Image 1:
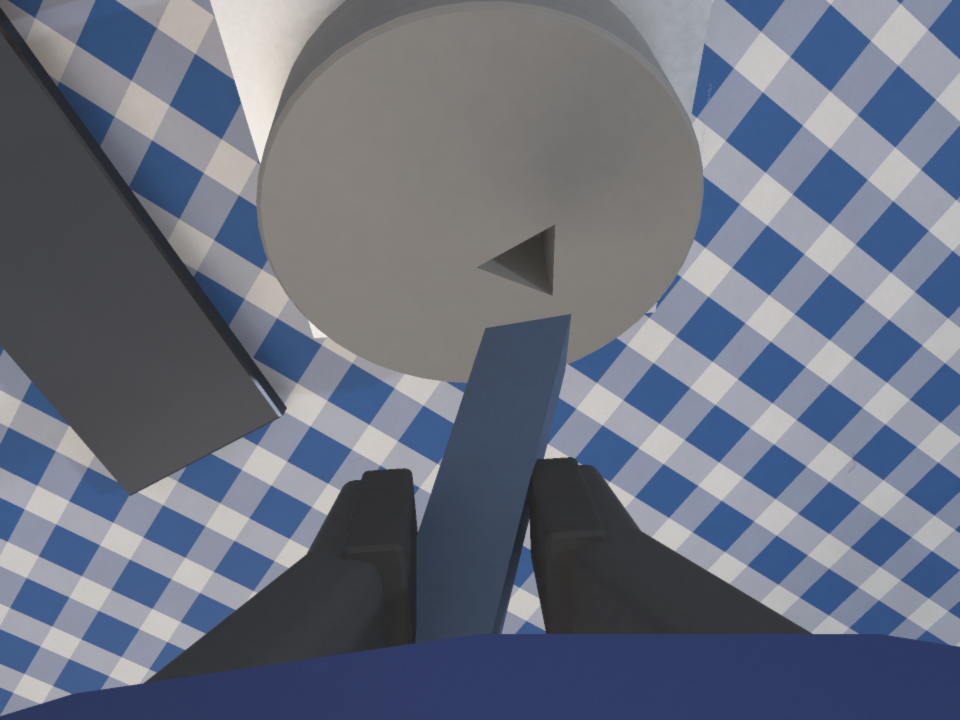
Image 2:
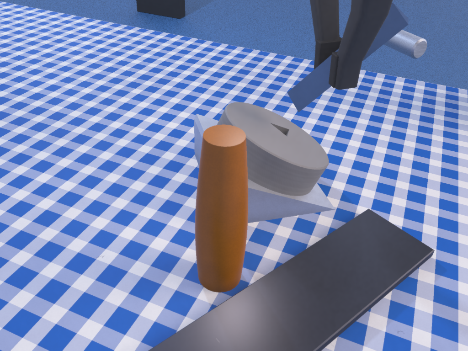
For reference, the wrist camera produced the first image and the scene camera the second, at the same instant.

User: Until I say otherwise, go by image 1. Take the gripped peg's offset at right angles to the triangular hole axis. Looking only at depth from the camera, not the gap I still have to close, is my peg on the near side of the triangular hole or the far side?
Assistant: It's on the near side.
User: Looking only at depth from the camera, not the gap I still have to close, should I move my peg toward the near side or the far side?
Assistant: Toward the far side.
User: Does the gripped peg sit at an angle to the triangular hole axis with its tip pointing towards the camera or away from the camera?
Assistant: towards
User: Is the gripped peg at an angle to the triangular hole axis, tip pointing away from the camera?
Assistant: no
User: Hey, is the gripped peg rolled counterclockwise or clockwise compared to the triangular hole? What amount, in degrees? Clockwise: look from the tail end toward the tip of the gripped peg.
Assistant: 1° clockwise
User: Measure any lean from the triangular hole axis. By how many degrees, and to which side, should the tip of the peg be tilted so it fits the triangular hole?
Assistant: 20° to the left
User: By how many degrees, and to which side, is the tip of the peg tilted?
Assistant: 20° to the right
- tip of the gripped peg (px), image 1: [540, 338]
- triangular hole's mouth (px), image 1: [528, 263]
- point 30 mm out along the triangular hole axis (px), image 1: [549, 385]
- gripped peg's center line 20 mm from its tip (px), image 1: [510, 448]
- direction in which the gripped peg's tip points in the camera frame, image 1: [0.26, -0.81, 0.52]
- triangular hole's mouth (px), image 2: [282, 129]
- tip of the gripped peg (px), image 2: [296, 102]
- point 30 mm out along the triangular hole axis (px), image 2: [304, 91]
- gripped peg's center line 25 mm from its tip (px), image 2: [325, 78]
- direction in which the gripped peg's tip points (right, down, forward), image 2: [-0.64, 0.50, 0.58]
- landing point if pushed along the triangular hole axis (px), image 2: [280, 129]
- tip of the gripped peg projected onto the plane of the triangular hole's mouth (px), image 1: [526, 258]
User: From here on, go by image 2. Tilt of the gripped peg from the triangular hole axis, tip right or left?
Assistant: left
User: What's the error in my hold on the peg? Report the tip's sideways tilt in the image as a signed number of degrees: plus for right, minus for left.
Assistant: -19°
